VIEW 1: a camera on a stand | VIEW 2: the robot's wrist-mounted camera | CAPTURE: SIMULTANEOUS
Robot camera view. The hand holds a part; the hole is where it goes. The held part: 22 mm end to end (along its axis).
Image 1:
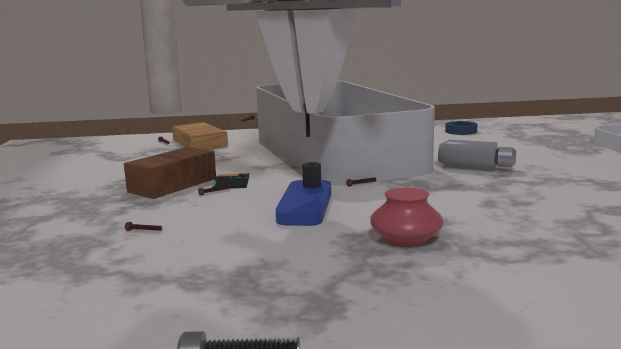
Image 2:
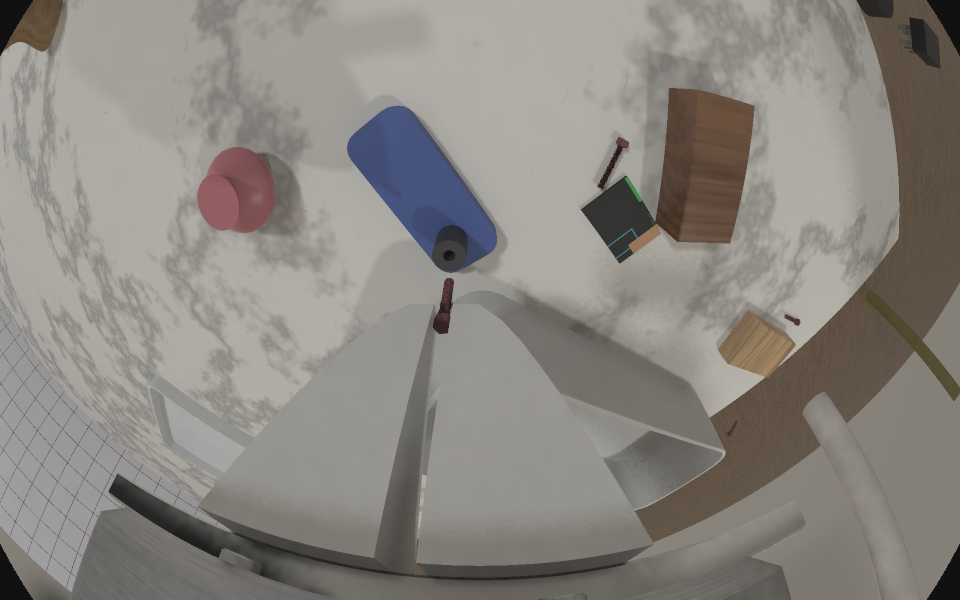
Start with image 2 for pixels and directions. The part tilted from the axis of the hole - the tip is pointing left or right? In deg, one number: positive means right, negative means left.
0
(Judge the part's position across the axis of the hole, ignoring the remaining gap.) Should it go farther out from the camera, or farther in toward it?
Farther out from the camera, 1.0 mm.
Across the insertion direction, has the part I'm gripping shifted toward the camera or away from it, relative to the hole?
It has shifted toward the camera.
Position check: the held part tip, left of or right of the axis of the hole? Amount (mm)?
1.4 mm right
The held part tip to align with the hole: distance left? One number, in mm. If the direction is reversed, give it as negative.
1.4
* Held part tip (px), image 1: (308, 136)
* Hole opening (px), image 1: (311, 164)
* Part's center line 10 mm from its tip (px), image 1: (307, 121)
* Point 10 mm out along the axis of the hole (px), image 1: (311, 149)
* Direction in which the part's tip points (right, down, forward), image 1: [0.03, 0.96, 0.27]
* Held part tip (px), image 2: (449, 281)
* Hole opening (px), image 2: (449, 256)
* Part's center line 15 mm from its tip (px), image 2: (444, 310)
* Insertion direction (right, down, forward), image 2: [0.00, -0.56, 0.83]
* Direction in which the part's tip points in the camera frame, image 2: [0.00, -0.56, 0.83]
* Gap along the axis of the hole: 18.4 mm
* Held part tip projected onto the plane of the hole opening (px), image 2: (453, 254)
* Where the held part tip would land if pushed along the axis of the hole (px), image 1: (309, 164)
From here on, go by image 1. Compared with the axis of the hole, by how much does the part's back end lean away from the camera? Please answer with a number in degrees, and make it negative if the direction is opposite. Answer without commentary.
0
